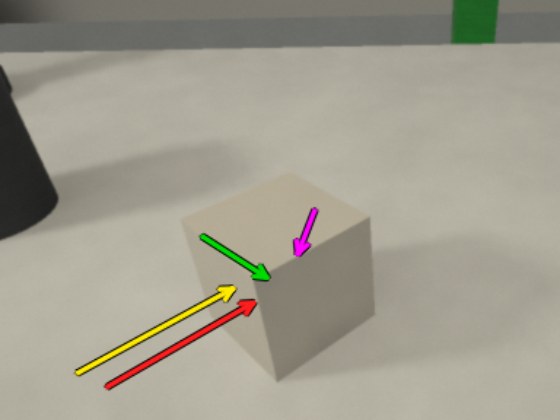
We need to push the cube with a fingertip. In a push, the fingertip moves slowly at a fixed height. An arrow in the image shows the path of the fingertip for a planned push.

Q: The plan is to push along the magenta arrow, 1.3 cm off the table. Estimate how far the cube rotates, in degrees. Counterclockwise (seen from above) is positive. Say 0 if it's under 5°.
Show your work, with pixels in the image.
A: The push goes from (314, 210) to (298, 253).
In the image, it goes mostly down.
The center of mass is at (284, 270). Projected to the push's height, it's at (287, 288).
The push's line passes through the center of mass.
Pushing down, through the center of mass, slides it with almost no turn.
Answer: 0
